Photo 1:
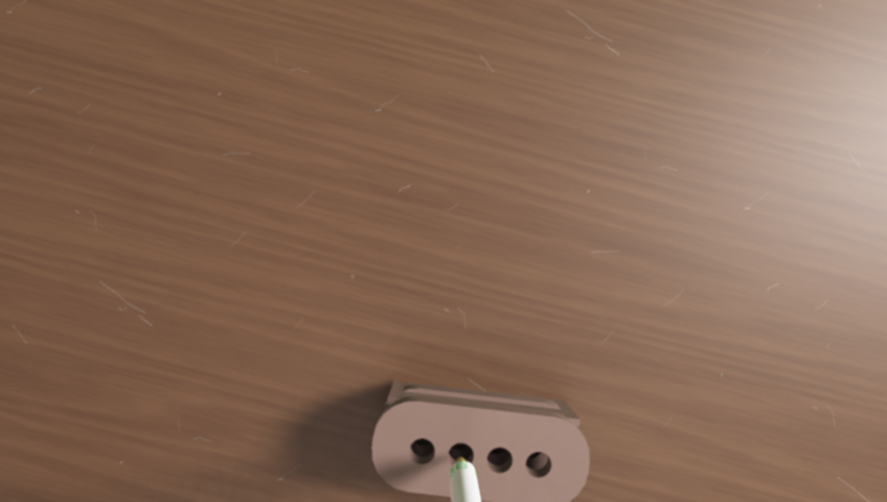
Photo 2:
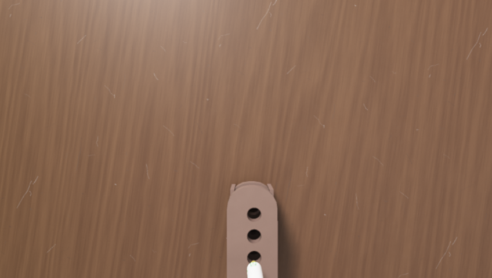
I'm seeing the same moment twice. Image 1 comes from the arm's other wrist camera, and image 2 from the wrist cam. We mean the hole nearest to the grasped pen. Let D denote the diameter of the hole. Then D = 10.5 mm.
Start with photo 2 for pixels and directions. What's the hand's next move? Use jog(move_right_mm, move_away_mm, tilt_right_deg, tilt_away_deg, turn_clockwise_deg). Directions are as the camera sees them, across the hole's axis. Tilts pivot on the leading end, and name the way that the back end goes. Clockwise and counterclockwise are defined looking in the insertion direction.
jog(0.7, -0.5, -1, 1, 0)
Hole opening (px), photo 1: (460, 455)
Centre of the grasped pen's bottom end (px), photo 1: (460, 457)
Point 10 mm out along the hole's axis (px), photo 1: (461, 465)
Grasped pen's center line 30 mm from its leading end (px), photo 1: (464, 492)
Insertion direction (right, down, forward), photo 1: [0.00, 0.00, 1.00]
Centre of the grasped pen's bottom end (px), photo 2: (253, 260)
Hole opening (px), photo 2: (254, 258)
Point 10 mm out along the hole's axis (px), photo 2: (254, 263)
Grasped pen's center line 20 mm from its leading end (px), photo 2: (254, 272)
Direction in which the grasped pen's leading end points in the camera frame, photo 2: [-0.02, 0.03, 1.00]
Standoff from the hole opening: 3.7 mm
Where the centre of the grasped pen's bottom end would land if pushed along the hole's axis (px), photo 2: (253, 258)
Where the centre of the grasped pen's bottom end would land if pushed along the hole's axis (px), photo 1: (459, 453)

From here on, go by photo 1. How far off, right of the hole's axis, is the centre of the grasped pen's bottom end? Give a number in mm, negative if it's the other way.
-0.4
